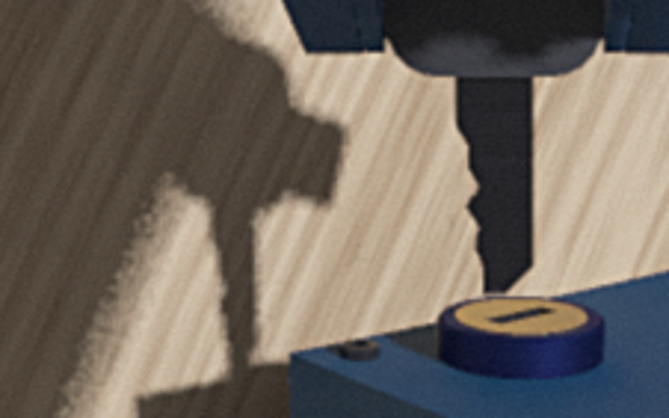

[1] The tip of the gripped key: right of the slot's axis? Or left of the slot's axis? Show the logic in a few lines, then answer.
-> Leading end at (494, 292), slot at (521, 315)
Gap along the axis ≈ 3.3 mm
Pushed straight in, it lands at (493, 322)
Its miss has a component of 27.6 px left
Scale that way ≈ 9.31 px/mm
Offset = 27.6 / 9.31 = 3.0 mm
So: left
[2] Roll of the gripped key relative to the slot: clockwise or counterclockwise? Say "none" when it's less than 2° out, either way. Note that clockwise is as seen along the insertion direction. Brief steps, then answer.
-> Across its leading end, its midline runs from (482, 292) to (505, 292)
Matched to the slot, that would run from (485, 294) to (502, 290)
So it's rolled about 43° clockwise
So: clockwise
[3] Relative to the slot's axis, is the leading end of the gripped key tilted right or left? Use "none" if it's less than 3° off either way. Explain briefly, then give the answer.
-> Leading end at (494, 292)
30 mm back along its center line: (494, 6)
If it were straight, that would be at (500, 6)
The difference has a component of 6.1 px left
At about 9.72 px/mm, that's 6.1 / 9.72 = 0.6 mm
Its back end leans asin(0.6 / 30) = 1° that way, so its leading end points right
So: none
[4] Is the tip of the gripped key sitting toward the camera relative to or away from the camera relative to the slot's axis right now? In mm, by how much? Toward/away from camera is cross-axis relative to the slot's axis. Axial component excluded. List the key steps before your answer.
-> Leading end at (494, 292), slot at (521, 315)
Gap along the axis ≈ 3.3 mm
Pushed straight in, it lands at (493, 322)
Its miss has a component of 7.1 px toward the camera
Scale that way ≈ 2.45 px/mm
Offset = 7.1 / 2.45 = 2.9 mm
So: toward, 2.9 mm
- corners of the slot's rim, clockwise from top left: (483, 319), (540, 306), (558, 311), (500, 325)
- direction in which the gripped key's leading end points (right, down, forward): [0.00, 0.99, 0.10]
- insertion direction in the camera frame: [-0.02, 0.99, 0.12]
